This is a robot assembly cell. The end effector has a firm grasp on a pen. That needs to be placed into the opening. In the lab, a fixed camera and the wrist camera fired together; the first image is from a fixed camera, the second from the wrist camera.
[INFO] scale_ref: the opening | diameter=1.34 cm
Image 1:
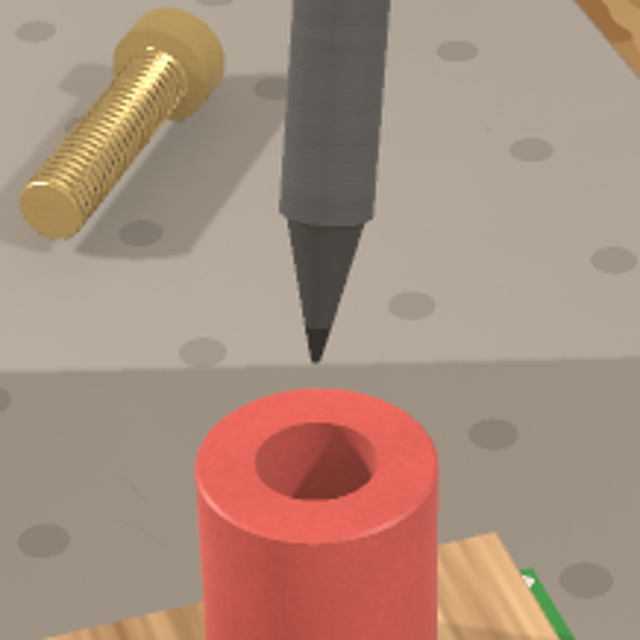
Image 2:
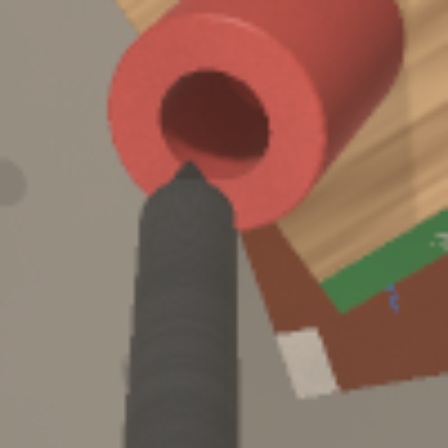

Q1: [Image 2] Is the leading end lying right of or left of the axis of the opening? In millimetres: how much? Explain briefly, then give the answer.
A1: Leading end at [189, 164], opening at [214, 125]
Gap along the axis ≈ 12.4 mm
Pushed straight in, it lands at [227, 124]
Its miss has a component of 13.1 px right
Scale that way ≈ 8.37 px/mm
Offset = 13.1 / 8.37 = 1.6 mm
Answer: Right, 1.6 mm
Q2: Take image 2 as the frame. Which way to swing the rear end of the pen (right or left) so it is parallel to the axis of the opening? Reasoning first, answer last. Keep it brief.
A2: Leading end at [189, 164]
50 mm back along its center line: [183, 367]
If it were straight, that would be at [1, 365]
The difference has a component of 172.7 px right
At about 10.32 px/mm, that's 172.7 / 10.32 = 16.7 mm
Its rear end leans asin(16.7 / 50) = 20° that way, so its leading end points left
Answer: Left
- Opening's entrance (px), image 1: [316, 461]
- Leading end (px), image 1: [315, 361]
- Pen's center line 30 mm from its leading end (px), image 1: [335, 85]
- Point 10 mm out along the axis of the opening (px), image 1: [314, 388]
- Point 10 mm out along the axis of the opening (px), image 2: [183, 157]
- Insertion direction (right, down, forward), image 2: [0.33, -0.31, 0.89]
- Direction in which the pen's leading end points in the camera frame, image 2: [0.00, -0.31, 0.95]
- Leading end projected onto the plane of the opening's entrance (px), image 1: [318, 451]
